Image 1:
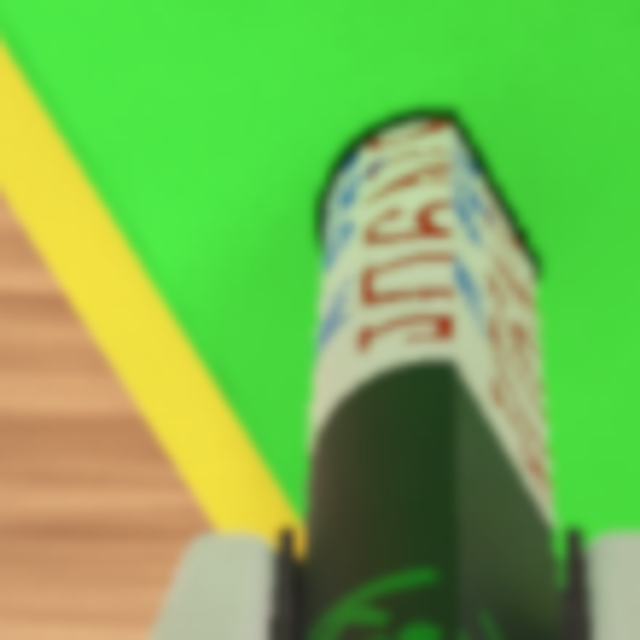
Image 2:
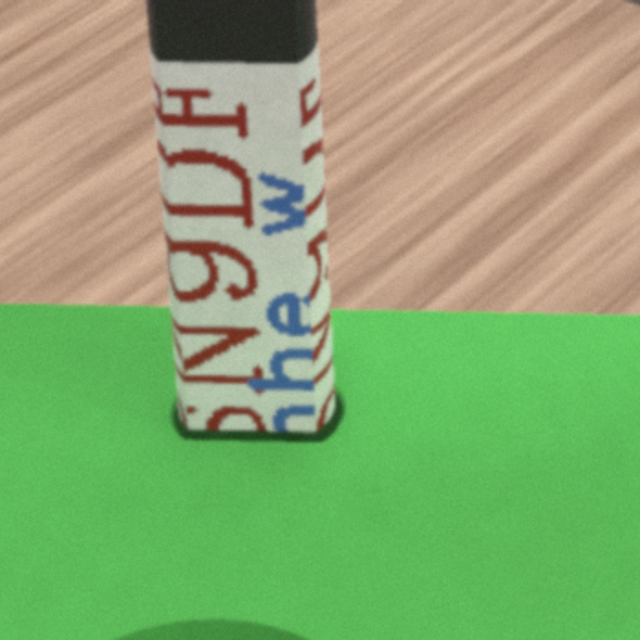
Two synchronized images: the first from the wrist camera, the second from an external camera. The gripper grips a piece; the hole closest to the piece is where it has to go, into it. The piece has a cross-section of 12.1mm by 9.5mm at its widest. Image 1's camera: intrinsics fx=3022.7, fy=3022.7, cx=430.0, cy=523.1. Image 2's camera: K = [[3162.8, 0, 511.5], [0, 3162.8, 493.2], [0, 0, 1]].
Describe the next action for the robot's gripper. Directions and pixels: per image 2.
It's lined up and straight, so push it straight in.
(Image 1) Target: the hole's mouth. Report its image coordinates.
[436, 222]
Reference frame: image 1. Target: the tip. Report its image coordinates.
[436, 224]
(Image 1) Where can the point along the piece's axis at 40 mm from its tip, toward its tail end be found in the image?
[439, 560]
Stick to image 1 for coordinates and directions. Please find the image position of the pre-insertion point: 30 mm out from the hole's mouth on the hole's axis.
[436, 457]
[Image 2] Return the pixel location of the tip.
[257, 408]
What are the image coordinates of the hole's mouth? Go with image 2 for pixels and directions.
[258, 410]
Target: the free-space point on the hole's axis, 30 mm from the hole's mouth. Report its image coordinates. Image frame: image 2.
[237, 65]
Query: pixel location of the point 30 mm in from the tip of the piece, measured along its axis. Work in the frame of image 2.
[235, 64]
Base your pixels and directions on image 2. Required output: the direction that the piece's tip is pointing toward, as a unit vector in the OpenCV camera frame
[0.00, 0.81, 0.59]
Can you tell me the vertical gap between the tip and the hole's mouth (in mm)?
0 mm
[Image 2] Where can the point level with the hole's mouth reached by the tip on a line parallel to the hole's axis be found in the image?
[257, 410]
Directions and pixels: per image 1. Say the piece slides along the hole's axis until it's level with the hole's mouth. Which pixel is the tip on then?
[436, 223]
